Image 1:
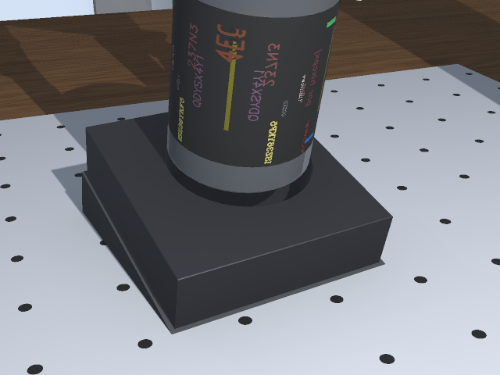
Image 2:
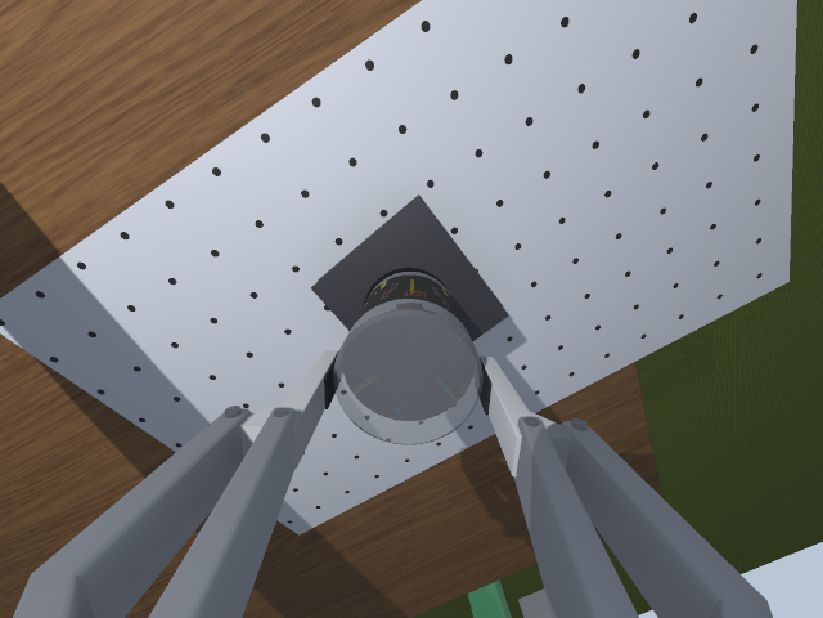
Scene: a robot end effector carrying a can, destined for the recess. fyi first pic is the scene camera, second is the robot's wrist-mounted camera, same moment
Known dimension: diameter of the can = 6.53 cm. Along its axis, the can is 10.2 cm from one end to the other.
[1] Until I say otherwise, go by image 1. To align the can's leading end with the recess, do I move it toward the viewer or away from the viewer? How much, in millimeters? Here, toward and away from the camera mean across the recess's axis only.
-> 0 mm
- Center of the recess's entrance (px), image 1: [239, 159]
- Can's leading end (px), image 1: [238, 151]
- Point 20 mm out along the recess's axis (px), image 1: [244, 122]
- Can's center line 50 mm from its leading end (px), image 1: [249, 53]
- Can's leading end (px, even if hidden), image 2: [410, 315]
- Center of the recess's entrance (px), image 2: [408, 313]
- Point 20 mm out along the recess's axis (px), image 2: [408, 321]
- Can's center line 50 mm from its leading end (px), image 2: [409, 340]
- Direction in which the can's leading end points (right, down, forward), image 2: [0.01, -0.27, 0.96]
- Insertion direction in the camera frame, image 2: [0.01, -0.27, 0.96]
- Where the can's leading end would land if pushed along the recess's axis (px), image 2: [410, 313]
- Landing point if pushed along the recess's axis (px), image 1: [237, 158]
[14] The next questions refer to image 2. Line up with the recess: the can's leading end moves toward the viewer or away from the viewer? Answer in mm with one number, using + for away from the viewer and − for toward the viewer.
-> 0
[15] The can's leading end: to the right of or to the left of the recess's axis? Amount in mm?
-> Right, 1 mm
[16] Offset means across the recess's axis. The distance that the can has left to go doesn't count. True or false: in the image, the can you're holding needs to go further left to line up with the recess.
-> True
